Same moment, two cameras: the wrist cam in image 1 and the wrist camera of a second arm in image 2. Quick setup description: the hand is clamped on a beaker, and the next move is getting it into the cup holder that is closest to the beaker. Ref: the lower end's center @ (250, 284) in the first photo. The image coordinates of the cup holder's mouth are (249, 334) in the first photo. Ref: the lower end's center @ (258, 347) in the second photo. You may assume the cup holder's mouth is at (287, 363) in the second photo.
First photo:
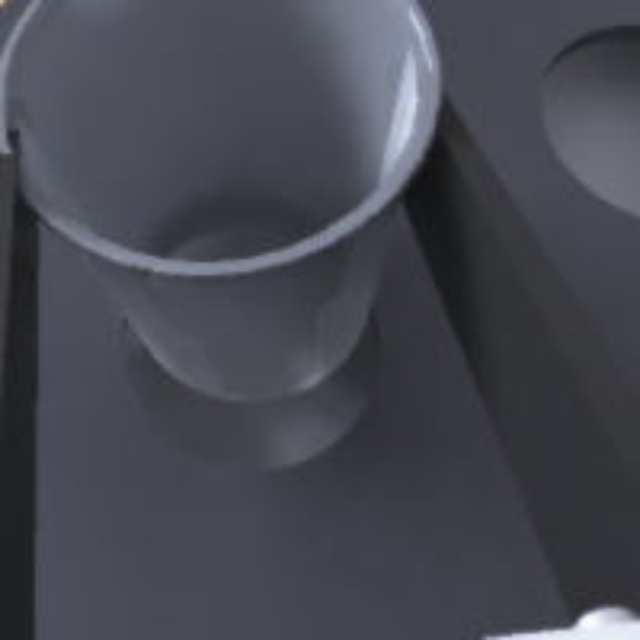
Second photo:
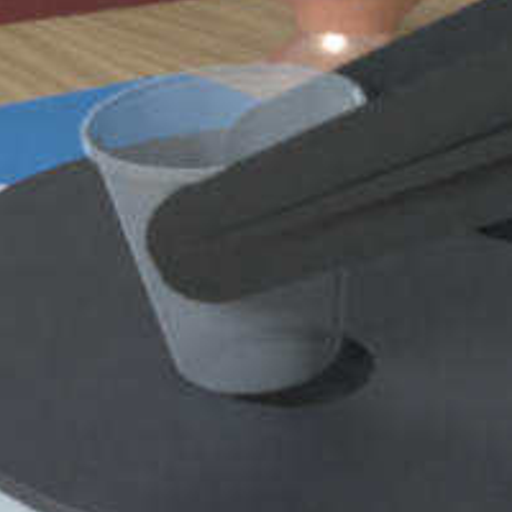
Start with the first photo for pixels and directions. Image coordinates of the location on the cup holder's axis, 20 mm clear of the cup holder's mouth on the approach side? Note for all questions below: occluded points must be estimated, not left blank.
(252, 272)

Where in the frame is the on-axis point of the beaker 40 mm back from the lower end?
(219, 119)

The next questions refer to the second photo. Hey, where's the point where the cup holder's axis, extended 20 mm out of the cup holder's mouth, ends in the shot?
(287, 272)

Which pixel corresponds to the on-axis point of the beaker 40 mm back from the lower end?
(231, 162)

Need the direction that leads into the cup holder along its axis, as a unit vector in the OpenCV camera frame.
[-0.04, 0.85, 0.53]

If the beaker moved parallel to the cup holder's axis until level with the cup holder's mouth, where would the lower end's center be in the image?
(258, 357)

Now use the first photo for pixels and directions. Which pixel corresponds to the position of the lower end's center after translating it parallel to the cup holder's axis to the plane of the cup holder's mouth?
(249, 291)

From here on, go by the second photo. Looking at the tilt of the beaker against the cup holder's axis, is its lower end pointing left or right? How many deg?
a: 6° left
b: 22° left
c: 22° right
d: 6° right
d

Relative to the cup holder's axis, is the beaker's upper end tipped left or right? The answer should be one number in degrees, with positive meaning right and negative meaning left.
-6

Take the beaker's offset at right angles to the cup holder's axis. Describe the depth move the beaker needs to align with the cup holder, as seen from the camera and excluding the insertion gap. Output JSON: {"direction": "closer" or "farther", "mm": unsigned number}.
{"direction": "closer", "mm": 2.4}

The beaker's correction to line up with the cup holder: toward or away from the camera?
Toward

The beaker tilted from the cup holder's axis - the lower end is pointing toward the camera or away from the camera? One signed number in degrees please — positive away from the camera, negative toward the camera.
4
